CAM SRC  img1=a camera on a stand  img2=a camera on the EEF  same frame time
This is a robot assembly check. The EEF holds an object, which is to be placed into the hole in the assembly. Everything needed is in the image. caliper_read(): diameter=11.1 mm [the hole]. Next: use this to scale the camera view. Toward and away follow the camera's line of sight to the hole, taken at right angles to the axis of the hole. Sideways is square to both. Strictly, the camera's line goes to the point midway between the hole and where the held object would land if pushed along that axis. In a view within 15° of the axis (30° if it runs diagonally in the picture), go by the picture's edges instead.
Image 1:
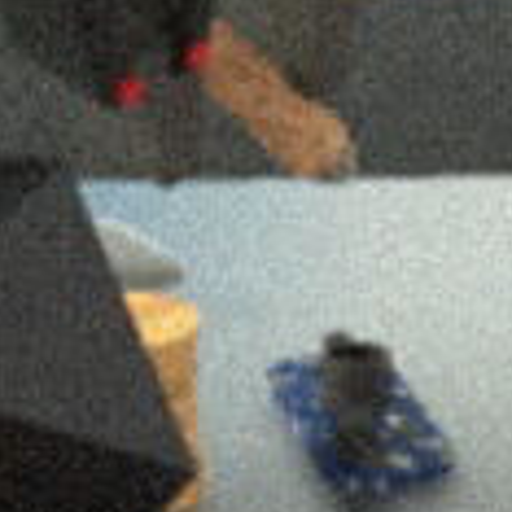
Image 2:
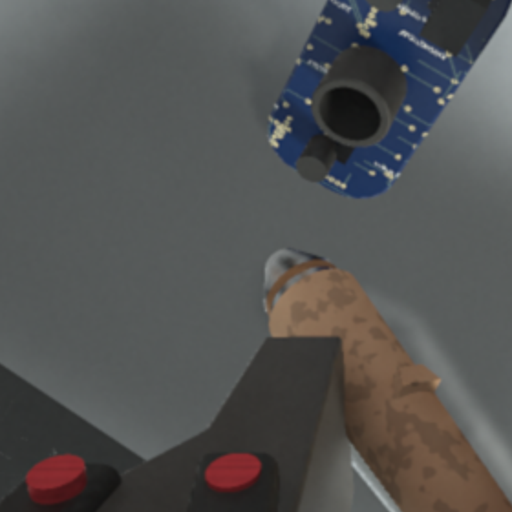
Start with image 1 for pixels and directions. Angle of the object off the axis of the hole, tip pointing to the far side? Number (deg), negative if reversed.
34
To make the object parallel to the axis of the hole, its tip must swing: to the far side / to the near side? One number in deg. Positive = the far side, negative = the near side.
-34
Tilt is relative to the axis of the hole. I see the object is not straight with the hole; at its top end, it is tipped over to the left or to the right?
It is tipped to the left.
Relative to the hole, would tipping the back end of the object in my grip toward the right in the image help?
Yes
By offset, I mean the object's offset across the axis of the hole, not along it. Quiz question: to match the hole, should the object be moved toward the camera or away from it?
Away from it
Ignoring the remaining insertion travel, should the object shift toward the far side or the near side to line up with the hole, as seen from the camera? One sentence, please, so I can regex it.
It should shift toward the far side.
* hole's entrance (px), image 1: (356, 352)
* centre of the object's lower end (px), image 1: (345, 174)
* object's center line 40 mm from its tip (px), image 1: (219, 58)
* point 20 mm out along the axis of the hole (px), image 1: (354, 257)
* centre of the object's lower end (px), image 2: (282, 262)
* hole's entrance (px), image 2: (349, 114)
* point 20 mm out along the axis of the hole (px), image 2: (309, 185)
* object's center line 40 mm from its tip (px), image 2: (438, 480)
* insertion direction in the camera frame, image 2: [0.23, -0.62, 0.75]
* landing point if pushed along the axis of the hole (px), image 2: (363, 113)
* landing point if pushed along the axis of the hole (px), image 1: (348, 356)
